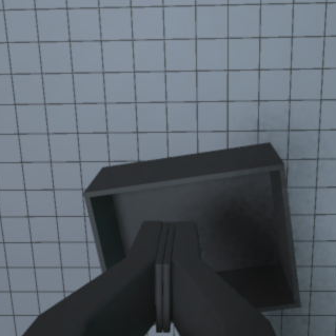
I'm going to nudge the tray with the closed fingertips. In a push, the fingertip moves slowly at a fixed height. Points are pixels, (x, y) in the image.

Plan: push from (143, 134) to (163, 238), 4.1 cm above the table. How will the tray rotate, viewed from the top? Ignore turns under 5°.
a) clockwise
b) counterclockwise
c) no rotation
b
